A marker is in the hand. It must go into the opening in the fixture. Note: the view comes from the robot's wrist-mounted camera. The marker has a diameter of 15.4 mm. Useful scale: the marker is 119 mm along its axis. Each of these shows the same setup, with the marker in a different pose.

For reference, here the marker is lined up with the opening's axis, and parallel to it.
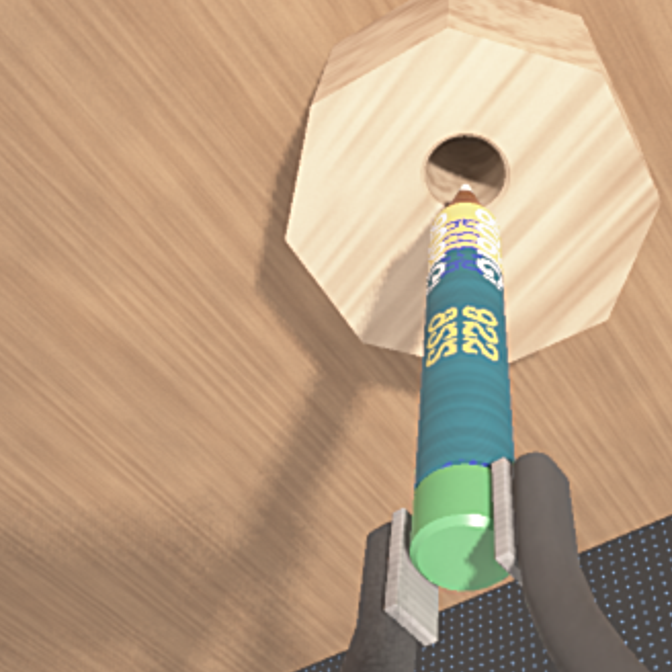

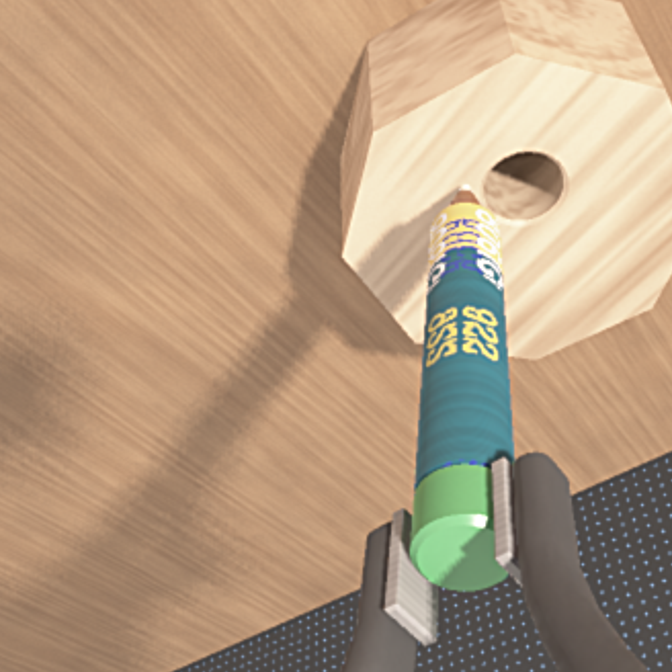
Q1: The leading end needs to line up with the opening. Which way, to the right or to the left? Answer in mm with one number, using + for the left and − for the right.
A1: -13.9

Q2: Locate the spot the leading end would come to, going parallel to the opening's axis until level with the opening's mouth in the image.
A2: (464, 180)

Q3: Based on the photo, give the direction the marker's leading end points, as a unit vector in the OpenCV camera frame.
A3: [0.00, -0.60, 0.80]

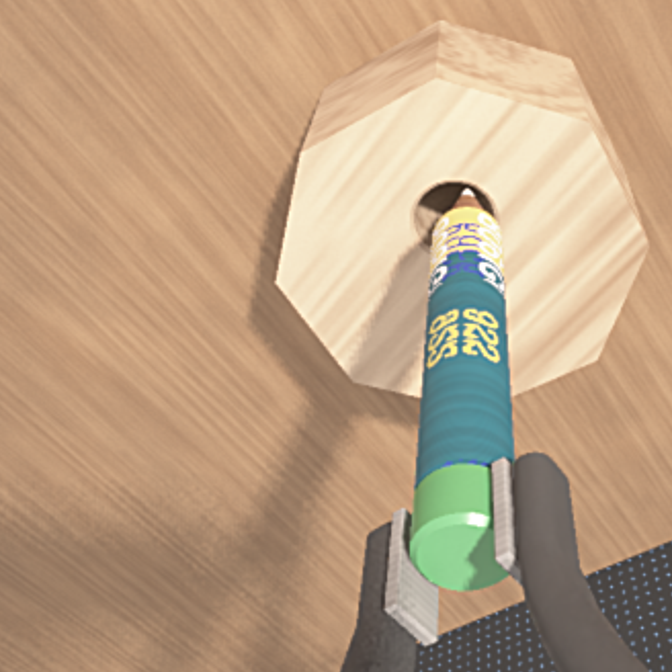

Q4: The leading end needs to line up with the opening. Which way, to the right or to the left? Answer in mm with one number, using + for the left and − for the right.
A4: 3.1

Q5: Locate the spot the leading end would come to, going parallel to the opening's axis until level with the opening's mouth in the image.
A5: (467, 191)

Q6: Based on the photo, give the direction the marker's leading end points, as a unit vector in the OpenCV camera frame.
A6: [0.00, -0.59, 0.81]

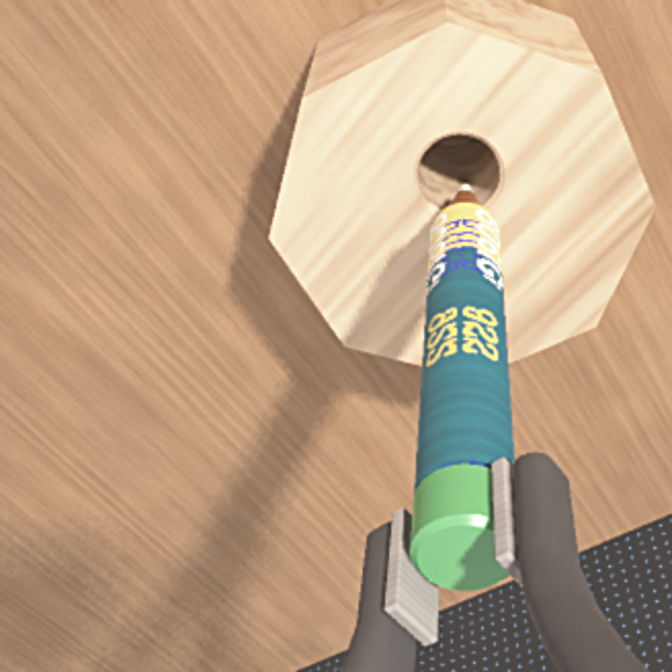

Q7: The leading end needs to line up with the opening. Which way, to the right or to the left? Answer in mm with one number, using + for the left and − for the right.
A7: 1.2

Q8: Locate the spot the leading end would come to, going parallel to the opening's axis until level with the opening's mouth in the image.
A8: (465, 186)

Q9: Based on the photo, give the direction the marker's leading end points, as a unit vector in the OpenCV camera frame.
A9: [0.00, -0.60, 0.80]

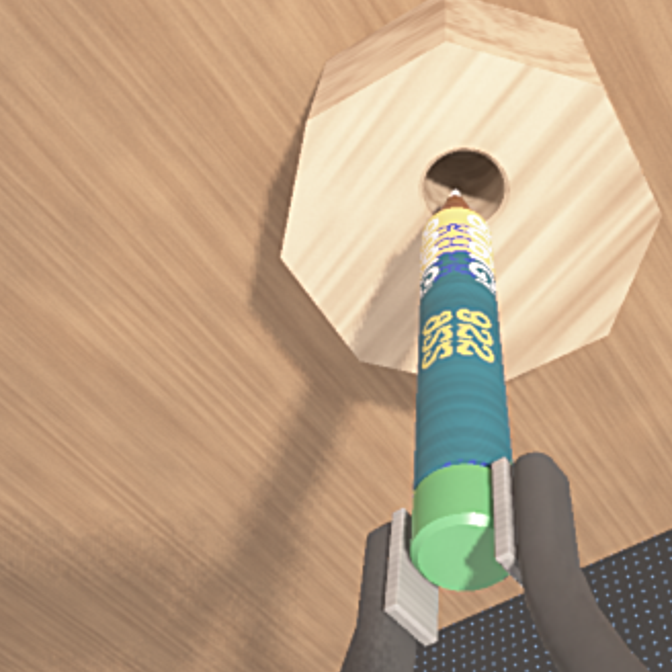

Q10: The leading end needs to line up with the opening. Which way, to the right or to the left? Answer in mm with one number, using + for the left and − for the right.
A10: -2.1

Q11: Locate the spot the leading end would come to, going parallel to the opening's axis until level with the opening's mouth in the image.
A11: (455, 191)

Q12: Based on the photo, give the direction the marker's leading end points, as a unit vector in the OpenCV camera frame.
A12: [-0.02, -0.59, 0.81]
